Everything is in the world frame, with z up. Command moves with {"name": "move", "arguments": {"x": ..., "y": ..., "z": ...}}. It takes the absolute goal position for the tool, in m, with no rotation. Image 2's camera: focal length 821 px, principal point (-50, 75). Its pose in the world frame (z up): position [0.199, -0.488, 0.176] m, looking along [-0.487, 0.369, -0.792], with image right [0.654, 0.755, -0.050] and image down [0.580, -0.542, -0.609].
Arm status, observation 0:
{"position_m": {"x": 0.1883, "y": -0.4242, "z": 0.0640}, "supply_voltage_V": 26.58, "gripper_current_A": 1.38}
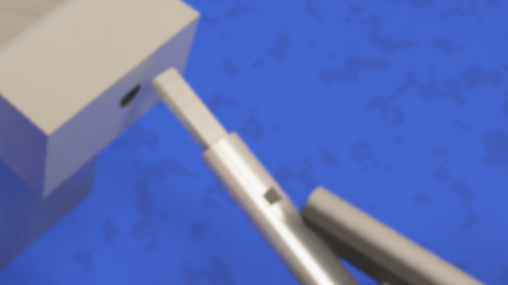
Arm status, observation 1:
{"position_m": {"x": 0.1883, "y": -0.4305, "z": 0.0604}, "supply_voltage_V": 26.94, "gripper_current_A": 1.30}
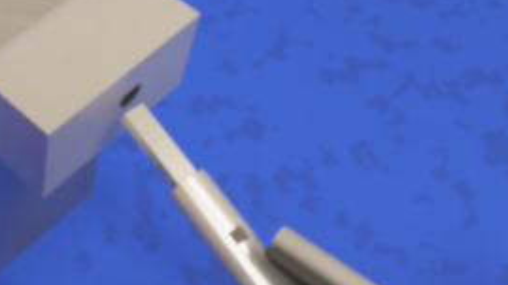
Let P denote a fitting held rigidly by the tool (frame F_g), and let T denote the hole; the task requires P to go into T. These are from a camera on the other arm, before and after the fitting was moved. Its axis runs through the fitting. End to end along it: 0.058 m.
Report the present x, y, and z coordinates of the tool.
{"x": 0.1883, "y": -0.4305, "z": 0.0604}
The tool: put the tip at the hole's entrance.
{"name": "move", "arguments": {"x": 0.1865, "y": -0.4289, "z": 0.0614}}
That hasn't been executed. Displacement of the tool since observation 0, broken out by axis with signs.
{"x": 0.0000, "y": -0.0063, "z": -0.0036}
